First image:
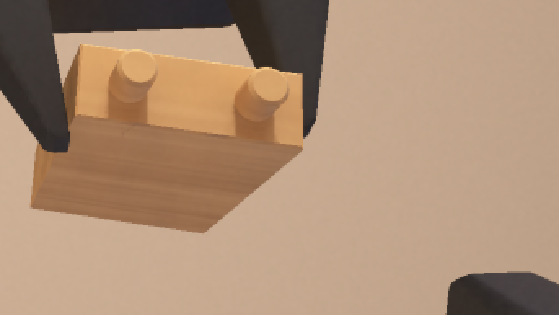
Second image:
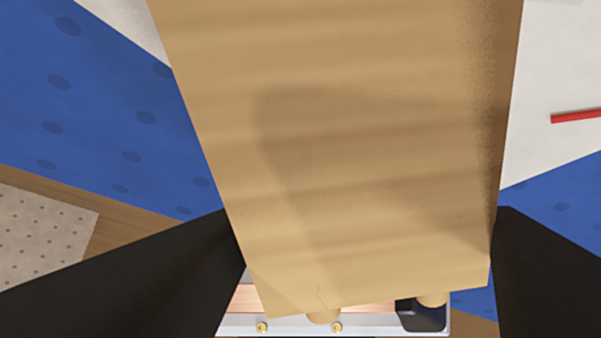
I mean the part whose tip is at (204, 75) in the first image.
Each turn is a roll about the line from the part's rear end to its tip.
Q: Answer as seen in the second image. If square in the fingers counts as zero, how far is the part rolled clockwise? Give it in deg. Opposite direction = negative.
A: -12

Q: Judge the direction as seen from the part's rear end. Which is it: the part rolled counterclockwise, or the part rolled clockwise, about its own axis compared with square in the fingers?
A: Counterclockwise
